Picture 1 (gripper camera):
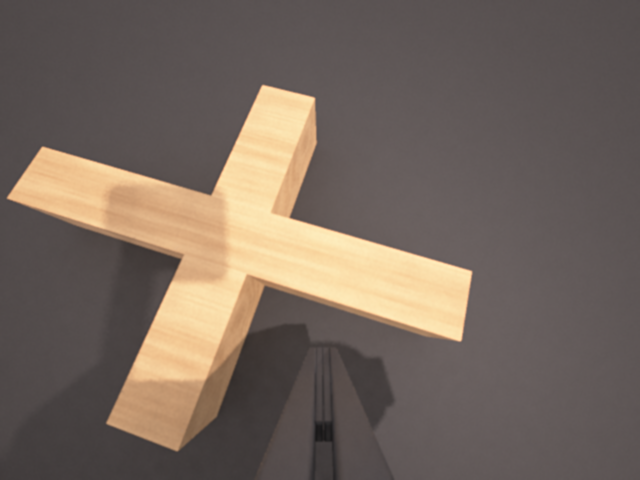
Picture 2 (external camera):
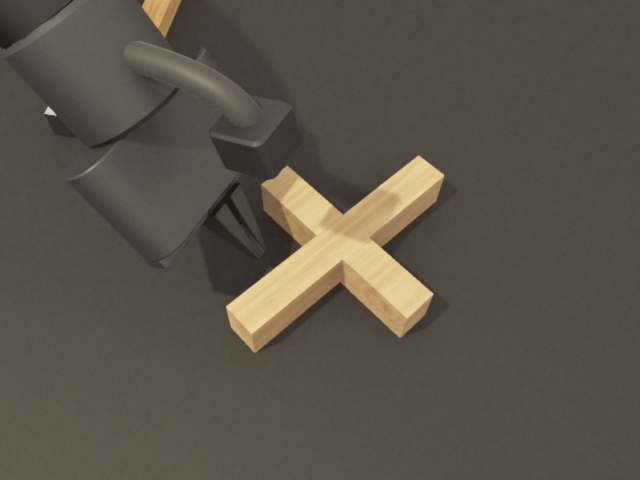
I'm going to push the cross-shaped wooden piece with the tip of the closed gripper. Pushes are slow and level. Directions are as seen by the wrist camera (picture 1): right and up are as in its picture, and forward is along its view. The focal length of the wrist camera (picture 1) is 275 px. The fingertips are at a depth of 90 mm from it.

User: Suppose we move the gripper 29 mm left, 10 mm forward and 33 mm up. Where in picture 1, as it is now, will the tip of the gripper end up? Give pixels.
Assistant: (241, 252)

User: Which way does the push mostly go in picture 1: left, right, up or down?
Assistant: up

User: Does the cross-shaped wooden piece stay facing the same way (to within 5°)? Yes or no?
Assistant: Yes

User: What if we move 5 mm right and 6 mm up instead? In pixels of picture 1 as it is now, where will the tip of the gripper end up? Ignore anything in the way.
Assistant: (338, 337)

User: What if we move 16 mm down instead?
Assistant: (322, 405)

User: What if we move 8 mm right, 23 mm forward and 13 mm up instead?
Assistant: (341, 299)
